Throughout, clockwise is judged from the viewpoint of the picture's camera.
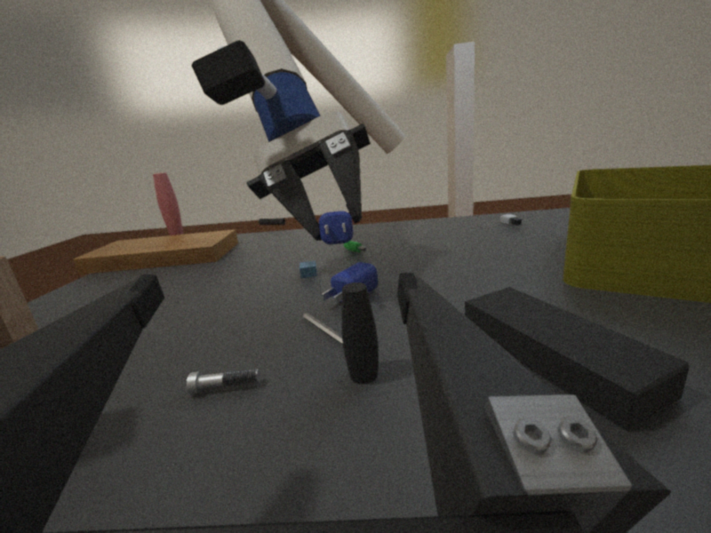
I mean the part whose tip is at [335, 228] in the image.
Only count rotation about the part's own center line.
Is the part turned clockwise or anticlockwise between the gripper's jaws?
clockwise
